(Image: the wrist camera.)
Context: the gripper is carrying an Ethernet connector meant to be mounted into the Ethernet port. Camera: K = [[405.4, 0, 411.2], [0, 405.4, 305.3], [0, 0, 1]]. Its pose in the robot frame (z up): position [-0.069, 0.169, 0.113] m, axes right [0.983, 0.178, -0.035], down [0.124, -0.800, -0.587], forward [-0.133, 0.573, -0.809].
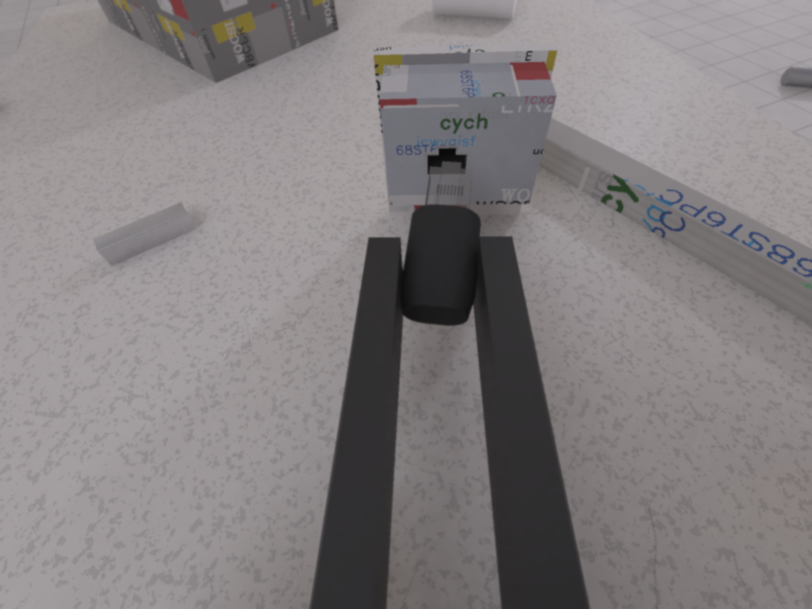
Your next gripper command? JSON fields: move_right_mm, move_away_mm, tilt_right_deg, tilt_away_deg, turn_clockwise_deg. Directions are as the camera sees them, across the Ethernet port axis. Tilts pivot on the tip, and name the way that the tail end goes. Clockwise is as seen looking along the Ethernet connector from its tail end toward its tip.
{"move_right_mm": -1.1, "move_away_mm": 4.3, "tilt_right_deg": 7, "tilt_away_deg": -11, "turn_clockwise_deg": 0}

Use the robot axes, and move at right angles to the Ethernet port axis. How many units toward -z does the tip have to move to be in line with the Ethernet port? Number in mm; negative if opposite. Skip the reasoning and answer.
4.3

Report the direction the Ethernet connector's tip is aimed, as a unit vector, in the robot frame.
[-0.04, 0.98, 0.20]

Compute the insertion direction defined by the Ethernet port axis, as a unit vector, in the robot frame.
[-0.15, 0.99, 0.00]

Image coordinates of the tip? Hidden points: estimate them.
[451, 175]

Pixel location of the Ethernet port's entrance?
[446, 164]

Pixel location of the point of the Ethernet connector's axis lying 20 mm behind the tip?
[444, 235]

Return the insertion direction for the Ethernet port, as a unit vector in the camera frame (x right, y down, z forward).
[0.03, -0.81, 0.59]

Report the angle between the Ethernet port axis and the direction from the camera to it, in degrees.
35

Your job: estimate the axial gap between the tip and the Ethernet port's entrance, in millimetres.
11.5

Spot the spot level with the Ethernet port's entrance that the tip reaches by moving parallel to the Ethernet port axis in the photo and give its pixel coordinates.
[449, 151]
